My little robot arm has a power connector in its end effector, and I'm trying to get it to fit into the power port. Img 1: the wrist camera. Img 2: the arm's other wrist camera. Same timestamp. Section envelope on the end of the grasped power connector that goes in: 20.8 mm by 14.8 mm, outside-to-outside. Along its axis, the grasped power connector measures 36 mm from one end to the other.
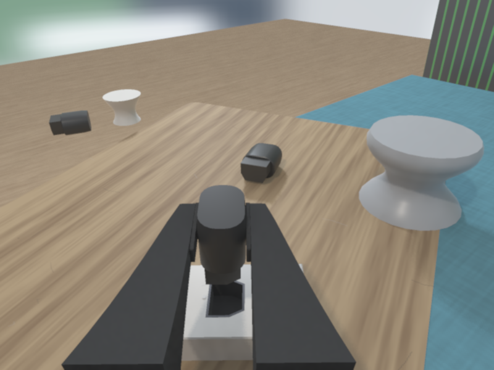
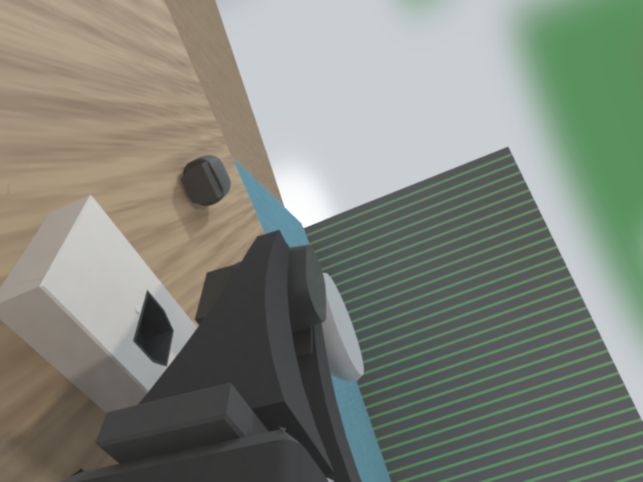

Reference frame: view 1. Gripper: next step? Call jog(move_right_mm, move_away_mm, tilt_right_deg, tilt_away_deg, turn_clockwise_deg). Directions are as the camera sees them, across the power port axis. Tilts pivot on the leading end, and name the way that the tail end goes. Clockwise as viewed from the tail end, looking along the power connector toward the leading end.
jog(-0.1, 0.1, -1, 6, 1)
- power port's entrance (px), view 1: (226, 296)
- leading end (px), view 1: (224, 265)
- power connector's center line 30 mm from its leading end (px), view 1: (222, 216)
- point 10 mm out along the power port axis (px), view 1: (225, 281)
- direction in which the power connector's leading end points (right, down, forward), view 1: [-0.01, 0.79, 0.62]
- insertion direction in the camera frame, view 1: [0.02, 0.85, 0.53]
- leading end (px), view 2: (211, 310)
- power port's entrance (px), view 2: (155, 331)
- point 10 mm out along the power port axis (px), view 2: (183, 320)
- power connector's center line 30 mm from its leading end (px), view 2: (299, 286)
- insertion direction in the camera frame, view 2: [-0.92, 0.36, 0.13]
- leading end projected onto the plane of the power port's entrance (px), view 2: (156, 331)
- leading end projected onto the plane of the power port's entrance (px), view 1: (226, 297)
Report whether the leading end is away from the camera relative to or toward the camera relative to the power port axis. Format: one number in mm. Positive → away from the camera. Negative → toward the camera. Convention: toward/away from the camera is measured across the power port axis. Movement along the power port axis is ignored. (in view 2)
0.0
